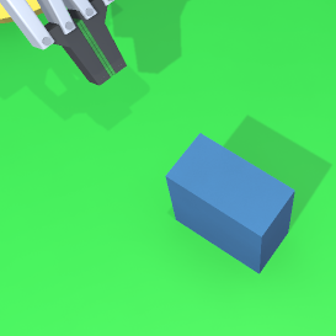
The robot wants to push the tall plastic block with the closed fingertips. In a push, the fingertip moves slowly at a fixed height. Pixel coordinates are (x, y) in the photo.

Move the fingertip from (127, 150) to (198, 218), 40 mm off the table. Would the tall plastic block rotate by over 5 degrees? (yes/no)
yes
